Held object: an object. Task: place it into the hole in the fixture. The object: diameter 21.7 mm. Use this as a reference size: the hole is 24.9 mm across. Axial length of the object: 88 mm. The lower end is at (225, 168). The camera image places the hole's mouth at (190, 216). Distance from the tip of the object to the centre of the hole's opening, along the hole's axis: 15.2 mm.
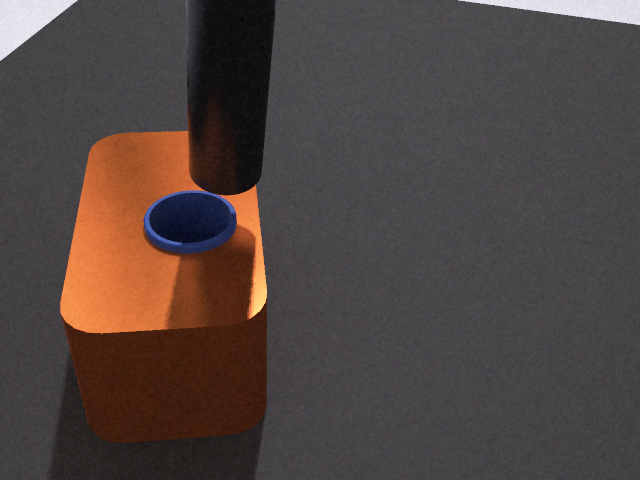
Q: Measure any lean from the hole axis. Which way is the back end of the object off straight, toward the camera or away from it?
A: Toward the camera, by 10.5°.
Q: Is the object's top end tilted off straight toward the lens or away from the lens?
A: Toward the lens, 10.5 degrees.
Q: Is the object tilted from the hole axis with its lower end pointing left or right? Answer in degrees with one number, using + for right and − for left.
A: -2.8
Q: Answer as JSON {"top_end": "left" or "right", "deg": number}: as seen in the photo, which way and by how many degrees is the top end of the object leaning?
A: {"top_end": "right", "deg": 2.8}
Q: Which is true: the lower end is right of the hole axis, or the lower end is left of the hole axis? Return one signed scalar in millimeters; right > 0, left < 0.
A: +11.4
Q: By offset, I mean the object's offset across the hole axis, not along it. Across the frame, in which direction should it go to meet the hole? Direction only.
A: left
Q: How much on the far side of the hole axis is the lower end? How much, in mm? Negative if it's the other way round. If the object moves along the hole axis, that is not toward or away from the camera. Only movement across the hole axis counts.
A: +2.7
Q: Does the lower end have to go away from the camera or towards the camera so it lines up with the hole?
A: Towards
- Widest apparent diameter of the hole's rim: 82 px
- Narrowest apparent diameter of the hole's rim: 50 px
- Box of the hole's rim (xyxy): [149, 192, 230, 242]
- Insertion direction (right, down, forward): [-0.05, 0.77, 0.64]
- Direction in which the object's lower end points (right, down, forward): [-0.12, 0.64, 0.76]
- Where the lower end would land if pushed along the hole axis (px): (227, 209)
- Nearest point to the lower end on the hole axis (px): (187, 176)
